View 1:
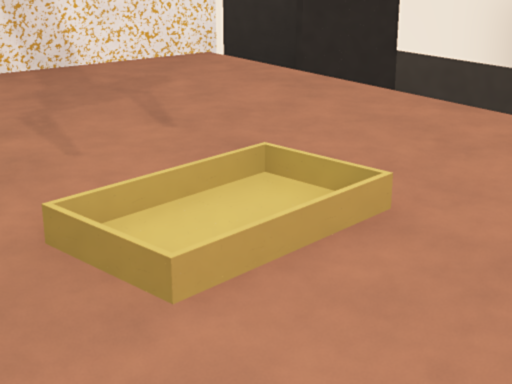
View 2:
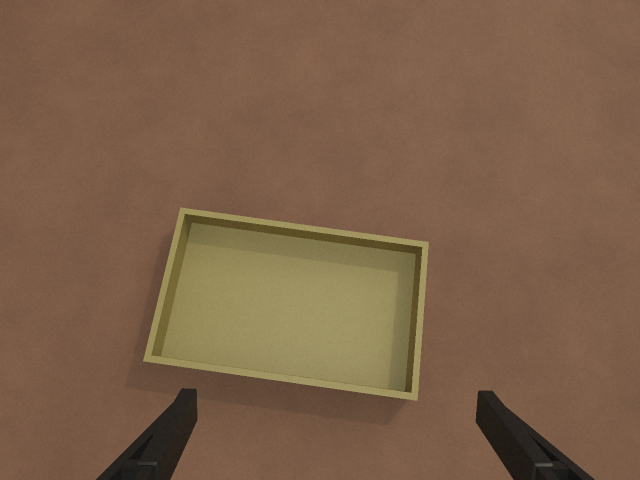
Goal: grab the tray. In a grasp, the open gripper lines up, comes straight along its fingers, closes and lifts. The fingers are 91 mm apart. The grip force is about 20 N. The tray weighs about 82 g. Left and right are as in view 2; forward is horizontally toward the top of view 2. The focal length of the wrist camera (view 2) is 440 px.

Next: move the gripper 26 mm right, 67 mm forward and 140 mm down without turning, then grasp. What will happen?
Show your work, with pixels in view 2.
Open fingertips: (294, 281) and (428, 283)
Their height above the table: 11 mm
Way in: clear.
The fingers overlap it by 12 mm from their tips.
Width at the pads: 4 mm
Once gripped, the pads press on it head-on.
Weight: about 82 g
Center of mass: (293, 302)
The pads can hold that.
Answer: It's held firmly, and lifts cleanly.
